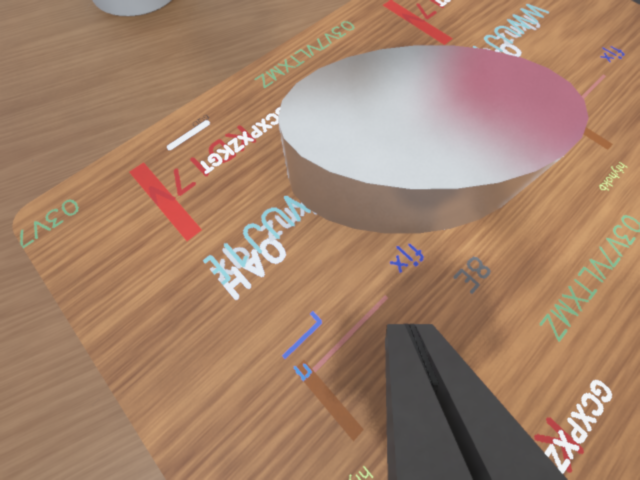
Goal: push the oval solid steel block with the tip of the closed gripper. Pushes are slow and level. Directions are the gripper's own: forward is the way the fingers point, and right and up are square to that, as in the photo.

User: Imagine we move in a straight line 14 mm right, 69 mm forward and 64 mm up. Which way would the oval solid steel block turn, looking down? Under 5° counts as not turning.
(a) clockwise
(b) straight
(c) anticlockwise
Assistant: b

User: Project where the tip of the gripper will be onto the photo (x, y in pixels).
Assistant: [414, 138]

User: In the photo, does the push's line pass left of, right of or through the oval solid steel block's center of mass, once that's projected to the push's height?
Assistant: Through it
